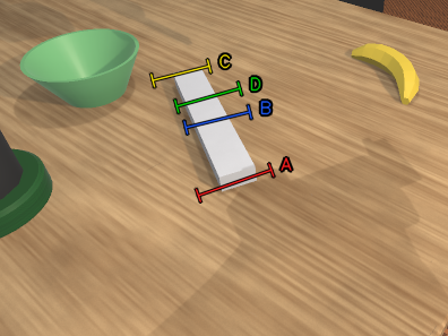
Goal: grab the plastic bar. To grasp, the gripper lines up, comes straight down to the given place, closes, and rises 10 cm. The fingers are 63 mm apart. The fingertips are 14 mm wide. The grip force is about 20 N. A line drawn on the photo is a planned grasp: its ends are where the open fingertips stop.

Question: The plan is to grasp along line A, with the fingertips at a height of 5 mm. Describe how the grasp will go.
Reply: It's held firmly, and lifts cleanly.
